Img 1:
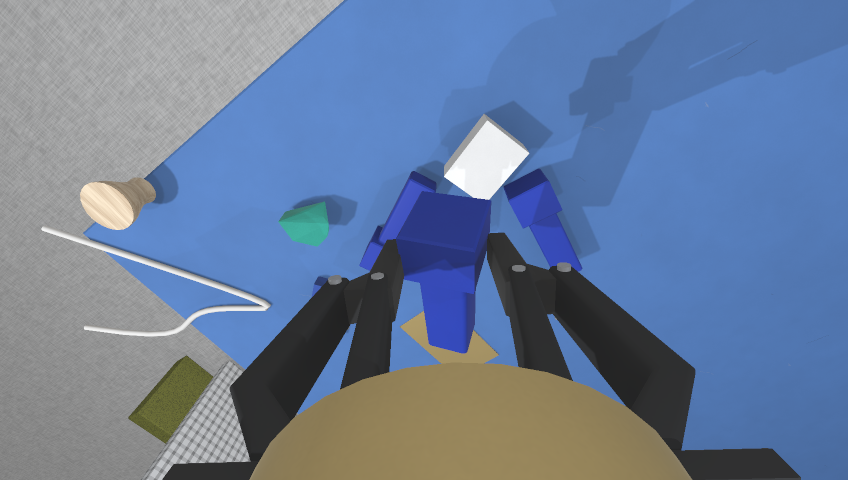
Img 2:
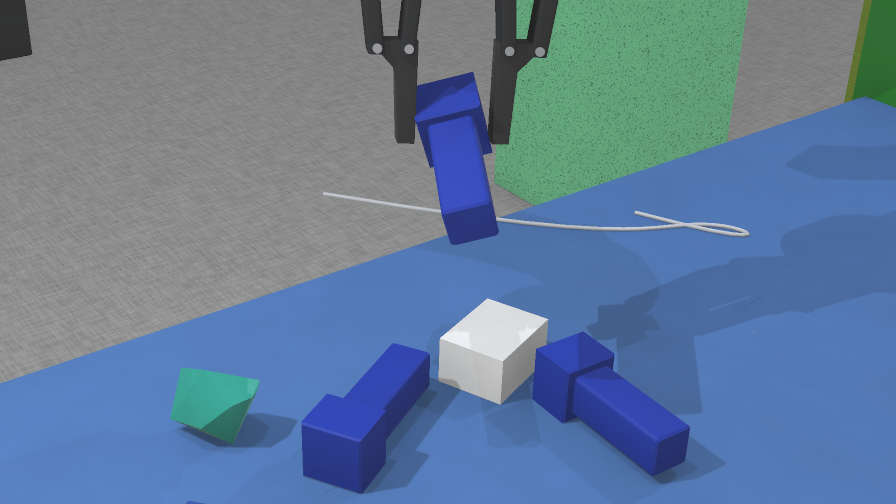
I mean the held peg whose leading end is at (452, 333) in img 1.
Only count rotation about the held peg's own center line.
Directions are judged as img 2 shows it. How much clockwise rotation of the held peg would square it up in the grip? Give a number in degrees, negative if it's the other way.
18.5
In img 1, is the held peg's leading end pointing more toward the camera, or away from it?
away
